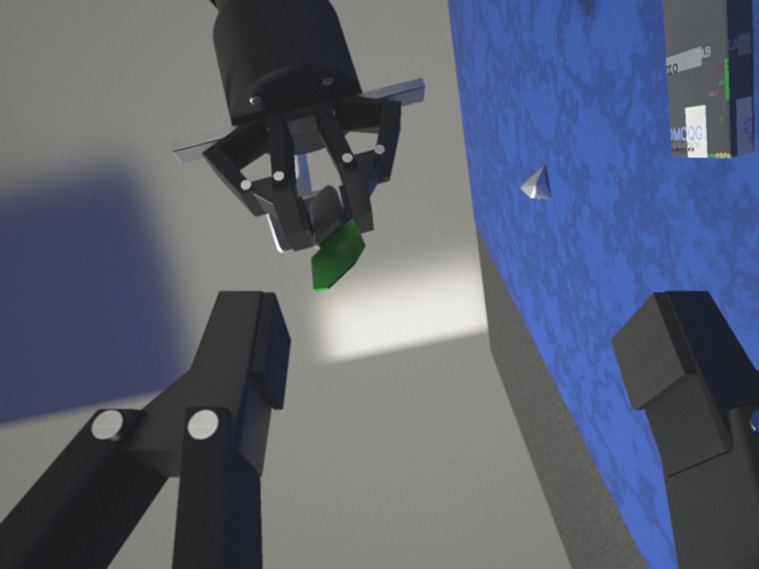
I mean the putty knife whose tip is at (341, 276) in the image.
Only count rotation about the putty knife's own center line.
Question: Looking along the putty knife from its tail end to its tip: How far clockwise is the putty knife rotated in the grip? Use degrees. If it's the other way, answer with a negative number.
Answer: 30
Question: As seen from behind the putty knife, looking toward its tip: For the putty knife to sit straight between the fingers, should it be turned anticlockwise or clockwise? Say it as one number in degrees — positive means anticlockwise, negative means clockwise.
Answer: 30
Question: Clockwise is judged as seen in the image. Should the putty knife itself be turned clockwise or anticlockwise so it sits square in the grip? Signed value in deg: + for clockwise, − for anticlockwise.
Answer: 30
